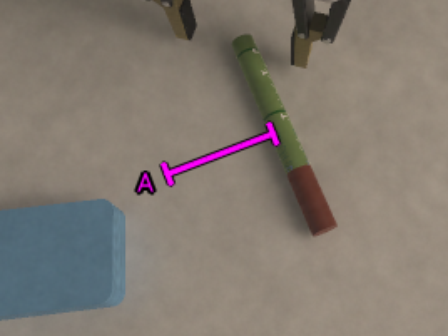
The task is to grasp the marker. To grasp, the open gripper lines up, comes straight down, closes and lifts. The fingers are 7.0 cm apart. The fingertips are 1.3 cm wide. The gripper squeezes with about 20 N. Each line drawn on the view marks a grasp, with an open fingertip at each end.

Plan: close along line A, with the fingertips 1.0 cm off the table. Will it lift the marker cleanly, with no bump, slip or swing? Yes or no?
No
